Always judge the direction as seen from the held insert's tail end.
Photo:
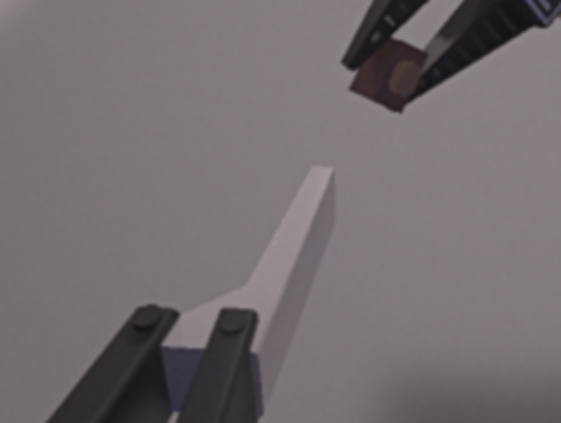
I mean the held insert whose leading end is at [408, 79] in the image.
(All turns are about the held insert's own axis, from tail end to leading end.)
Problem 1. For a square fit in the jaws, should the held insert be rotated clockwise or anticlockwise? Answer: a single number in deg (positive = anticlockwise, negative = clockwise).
19
